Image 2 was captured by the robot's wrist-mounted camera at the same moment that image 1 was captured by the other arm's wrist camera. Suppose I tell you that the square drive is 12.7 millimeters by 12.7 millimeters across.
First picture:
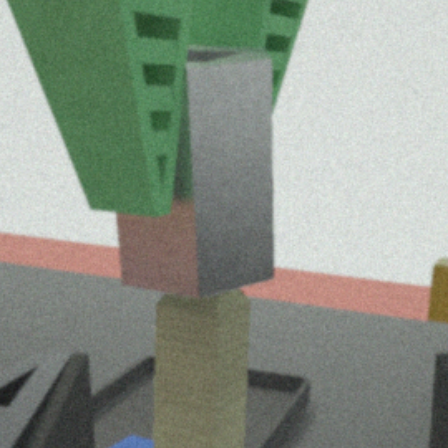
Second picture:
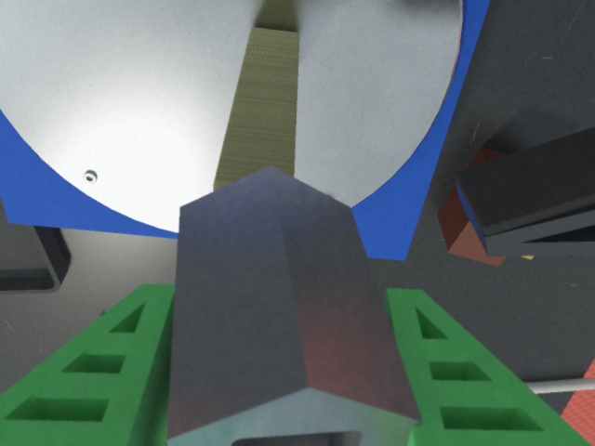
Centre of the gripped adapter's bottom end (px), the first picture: [198, 268]
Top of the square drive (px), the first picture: [204, 290]
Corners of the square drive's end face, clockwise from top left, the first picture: [162, 292], [193, 281], [244, 289], [216, 301]
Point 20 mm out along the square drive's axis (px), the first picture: [208, 176]
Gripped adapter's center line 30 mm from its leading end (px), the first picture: [189, 90]
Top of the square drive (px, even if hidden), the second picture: [250, 222]
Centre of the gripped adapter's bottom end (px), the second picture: [263, 242]
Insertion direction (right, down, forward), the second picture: [0.02, -0.63, 0.78]
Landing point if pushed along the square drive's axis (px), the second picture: [265, 224]
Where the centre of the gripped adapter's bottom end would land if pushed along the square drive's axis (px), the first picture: [197, 293]
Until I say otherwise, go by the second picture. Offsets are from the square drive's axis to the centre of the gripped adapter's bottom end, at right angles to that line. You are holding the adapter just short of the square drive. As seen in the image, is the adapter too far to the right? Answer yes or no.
Yes
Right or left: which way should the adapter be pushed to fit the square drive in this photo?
It should be pushed to the left.
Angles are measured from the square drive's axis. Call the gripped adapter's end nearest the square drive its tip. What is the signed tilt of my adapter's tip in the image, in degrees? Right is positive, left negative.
-8.7°
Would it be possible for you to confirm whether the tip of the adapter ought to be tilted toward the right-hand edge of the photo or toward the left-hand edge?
It ought to be tilted toward the right-hand edge.
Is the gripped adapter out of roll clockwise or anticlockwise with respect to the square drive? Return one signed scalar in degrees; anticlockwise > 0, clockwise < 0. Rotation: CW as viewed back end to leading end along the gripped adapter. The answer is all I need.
0.3
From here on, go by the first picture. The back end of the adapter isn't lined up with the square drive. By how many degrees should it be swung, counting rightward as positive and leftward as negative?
+4.3°
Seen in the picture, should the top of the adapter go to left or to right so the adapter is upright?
right
